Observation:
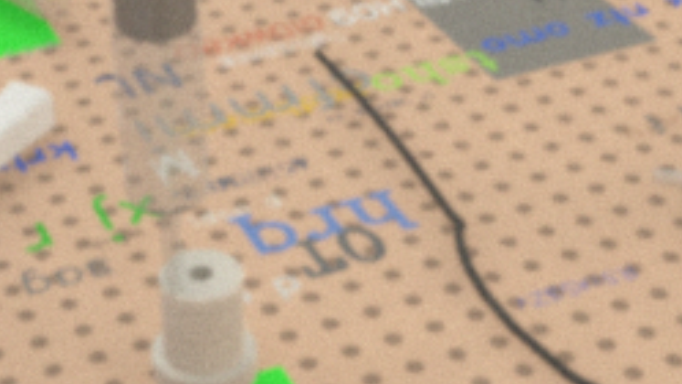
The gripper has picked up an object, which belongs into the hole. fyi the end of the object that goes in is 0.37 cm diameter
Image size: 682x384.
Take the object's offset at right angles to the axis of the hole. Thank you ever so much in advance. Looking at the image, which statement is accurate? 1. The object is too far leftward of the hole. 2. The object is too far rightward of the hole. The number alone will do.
1
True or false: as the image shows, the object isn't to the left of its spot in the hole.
False
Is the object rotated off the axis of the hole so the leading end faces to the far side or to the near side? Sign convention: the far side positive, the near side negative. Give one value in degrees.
+3.4
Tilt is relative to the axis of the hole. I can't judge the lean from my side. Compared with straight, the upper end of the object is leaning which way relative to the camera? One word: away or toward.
toward
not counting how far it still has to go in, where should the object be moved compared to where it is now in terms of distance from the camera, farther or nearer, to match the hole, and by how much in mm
farther, 2 mm
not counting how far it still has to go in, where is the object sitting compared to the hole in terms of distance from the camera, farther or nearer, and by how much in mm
nearer, 2 mm
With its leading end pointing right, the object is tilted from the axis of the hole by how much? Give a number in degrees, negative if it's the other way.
+0.5
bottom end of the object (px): [173, 277]
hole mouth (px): [200, 273]
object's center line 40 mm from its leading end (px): [159, 75]
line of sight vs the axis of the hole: 52.4°
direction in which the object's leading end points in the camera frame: [0.04, 0.75, 0.66]
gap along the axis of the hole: 1 mm
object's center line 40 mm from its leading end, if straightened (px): [161, 67]
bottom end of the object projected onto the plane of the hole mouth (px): [173, 282]
